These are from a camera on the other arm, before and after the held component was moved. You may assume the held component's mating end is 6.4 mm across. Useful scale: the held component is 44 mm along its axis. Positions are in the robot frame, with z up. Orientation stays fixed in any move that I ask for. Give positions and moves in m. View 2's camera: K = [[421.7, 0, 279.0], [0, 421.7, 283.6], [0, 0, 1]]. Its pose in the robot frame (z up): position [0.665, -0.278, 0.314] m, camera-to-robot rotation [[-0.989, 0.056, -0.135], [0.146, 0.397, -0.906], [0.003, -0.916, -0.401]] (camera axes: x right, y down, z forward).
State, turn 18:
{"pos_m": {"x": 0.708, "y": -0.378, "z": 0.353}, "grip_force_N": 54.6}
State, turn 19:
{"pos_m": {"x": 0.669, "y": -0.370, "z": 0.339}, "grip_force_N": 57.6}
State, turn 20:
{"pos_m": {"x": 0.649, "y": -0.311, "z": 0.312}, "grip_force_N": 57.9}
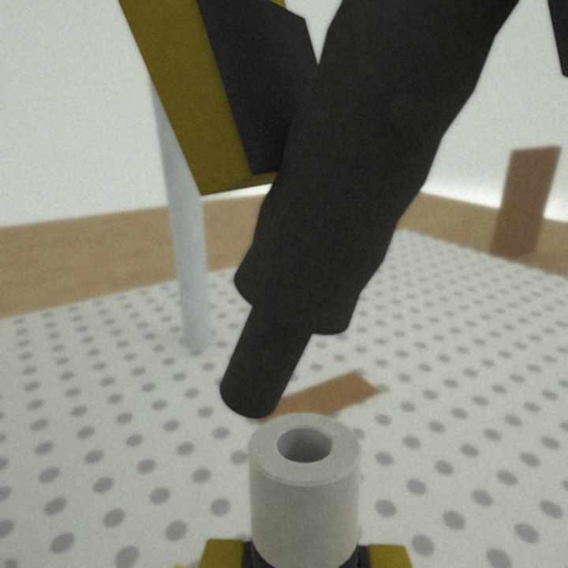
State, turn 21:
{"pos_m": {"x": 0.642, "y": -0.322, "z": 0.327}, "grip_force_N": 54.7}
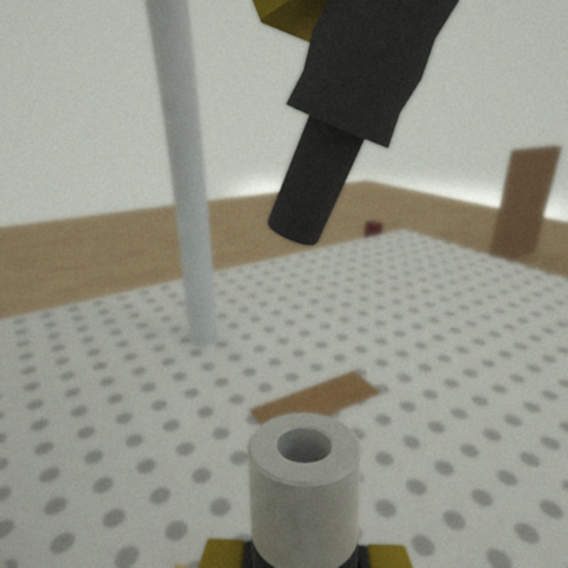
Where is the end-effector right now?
{"x": 0.642, "y": -0.322, "z": 0.327}
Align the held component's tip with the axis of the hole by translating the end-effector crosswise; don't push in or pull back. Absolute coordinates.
{"x": 0.641, "y": -0.321, "z": 0.327}
